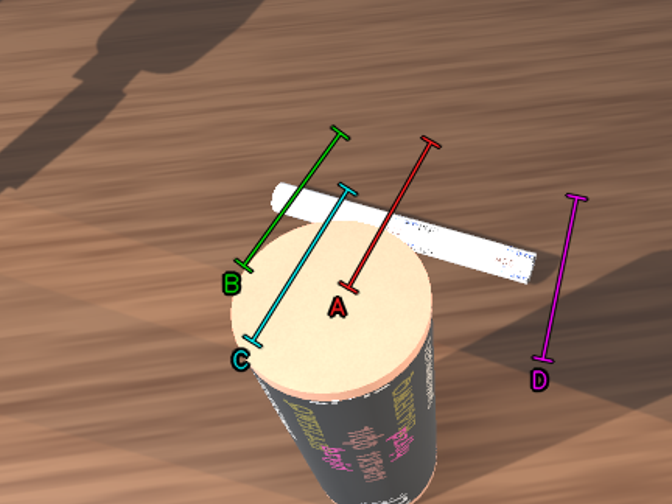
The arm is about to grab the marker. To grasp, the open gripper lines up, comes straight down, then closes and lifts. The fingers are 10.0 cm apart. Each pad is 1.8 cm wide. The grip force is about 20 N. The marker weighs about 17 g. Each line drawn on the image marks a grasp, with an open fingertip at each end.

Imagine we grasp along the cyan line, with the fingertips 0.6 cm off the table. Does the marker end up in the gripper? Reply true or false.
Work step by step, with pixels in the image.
Open fingertips: [252, 341] and [347, 189]
Way in: clear.
The fingers overlap it by 1.0 cm from their tips.
Width at the pads: 2.1 cm
Once gripped, the pads press on it head-on.
Weight: about 17 g
Center of mass: [400, 231], 3.8 cm horizontally from the middle of where it's gripped
The pads can hold that.
Answer: true
